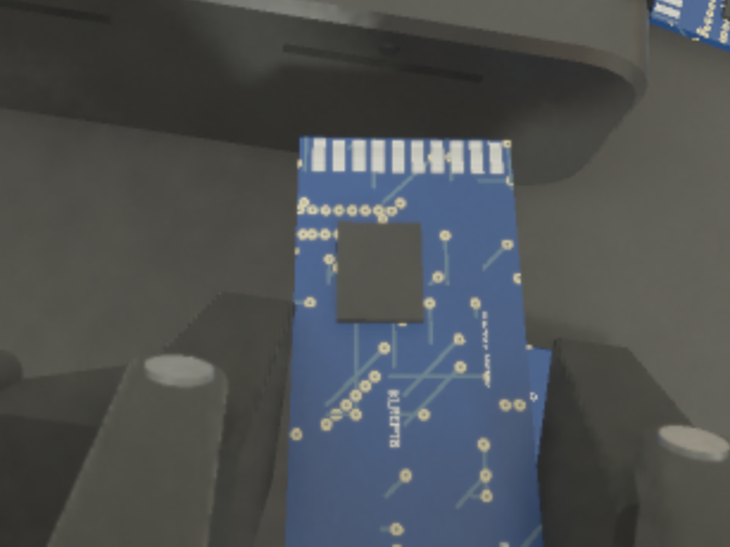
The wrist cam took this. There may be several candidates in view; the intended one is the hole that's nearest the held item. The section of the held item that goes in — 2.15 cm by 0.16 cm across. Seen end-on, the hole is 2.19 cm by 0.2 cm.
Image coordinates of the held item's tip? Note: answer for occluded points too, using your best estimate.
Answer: (404, 141)
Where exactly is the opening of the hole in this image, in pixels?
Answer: (383, 63)
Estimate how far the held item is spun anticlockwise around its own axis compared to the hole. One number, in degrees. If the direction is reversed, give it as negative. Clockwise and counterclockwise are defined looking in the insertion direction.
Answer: 6
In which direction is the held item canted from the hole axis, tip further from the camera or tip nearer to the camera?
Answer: further
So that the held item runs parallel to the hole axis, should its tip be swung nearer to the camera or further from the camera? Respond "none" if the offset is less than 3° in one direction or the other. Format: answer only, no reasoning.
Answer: nearer
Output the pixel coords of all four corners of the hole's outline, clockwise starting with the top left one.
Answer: (283, 43), (484, 75), (479, 83), (282, 51)
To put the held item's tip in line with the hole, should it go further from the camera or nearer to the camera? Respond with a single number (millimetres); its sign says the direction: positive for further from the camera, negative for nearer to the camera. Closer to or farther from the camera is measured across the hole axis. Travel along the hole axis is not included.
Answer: 2
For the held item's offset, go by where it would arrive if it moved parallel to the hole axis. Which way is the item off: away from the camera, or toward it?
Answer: toward
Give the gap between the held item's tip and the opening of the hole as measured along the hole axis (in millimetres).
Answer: 10 mm
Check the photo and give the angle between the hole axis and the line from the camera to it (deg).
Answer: 63°
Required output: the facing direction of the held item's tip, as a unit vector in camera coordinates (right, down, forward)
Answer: [-0.02, -0.79, 0.61]
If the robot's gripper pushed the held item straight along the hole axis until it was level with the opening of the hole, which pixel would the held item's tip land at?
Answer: (412, 58)
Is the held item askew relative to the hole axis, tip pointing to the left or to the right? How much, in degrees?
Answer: left, 6°
